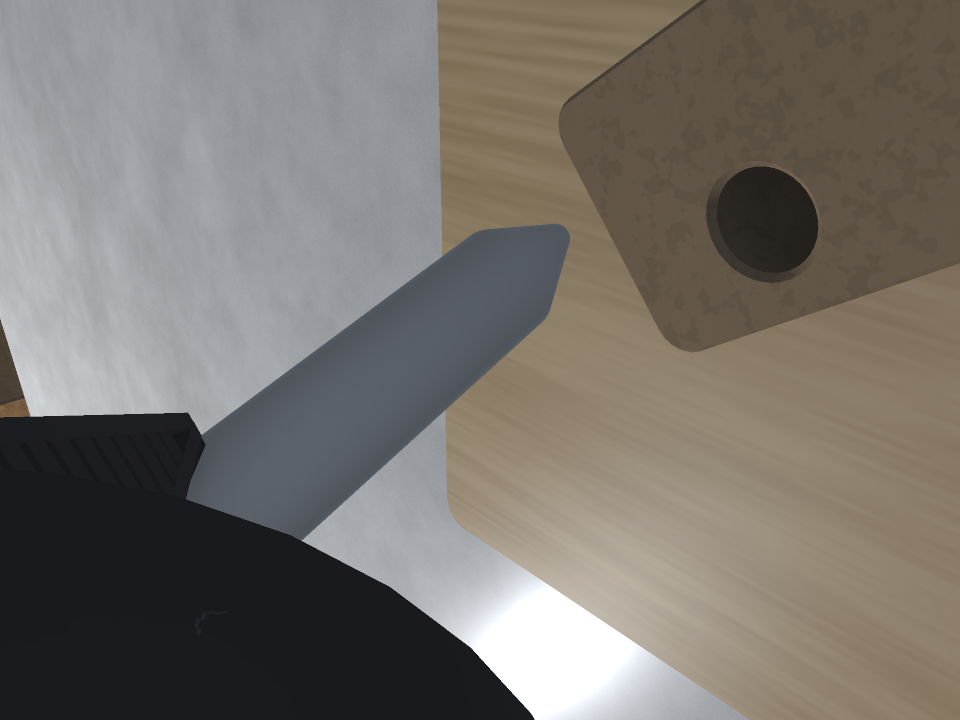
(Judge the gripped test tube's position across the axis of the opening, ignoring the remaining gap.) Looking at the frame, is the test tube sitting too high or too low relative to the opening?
Too high

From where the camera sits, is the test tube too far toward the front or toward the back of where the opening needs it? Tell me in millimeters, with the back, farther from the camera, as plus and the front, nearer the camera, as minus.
+7.6 mm

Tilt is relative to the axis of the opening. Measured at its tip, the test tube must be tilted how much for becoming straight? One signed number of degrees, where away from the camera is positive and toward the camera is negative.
-2°

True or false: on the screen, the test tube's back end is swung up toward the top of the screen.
False

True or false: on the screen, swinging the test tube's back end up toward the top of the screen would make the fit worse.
False

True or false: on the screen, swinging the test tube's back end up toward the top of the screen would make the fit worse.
False
